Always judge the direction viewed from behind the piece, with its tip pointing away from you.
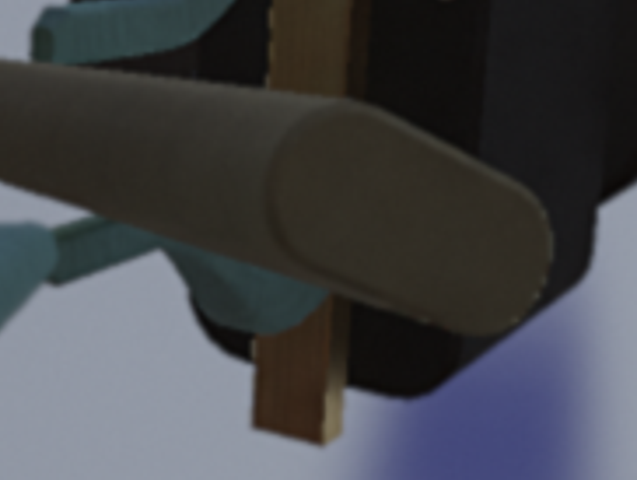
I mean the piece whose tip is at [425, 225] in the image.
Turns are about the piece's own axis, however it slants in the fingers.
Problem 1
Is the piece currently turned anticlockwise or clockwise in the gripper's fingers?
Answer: anticlockwise
